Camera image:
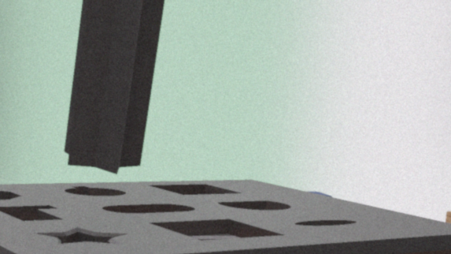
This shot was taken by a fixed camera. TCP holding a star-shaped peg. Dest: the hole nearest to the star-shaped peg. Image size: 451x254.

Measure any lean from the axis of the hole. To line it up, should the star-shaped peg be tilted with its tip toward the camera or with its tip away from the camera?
Tilt it 9° with its tip toward the camera.
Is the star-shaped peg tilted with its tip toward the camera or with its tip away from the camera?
It's tilted 9° with its tip away from the camera.
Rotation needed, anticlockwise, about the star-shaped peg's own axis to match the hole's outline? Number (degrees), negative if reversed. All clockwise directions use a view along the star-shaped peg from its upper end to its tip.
+20
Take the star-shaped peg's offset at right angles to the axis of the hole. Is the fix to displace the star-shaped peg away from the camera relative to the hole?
No
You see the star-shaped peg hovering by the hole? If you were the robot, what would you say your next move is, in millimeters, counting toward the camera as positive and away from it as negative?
+3.8 mm
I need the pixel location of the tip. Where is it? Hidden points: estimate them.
[99, 161]
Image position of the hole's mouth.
[83, 236]
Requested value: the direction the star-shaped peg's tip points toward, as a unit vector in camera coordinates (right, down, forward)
[-0.18, 0.94, 0.29]
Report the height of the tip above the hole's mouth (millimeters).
18.4 mm
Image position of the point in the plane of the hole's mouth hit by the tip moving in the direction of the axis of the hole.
[96, 233]
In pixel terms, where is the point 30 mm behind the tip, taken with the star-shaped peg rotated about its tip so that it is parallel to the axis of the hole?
[104, 40]
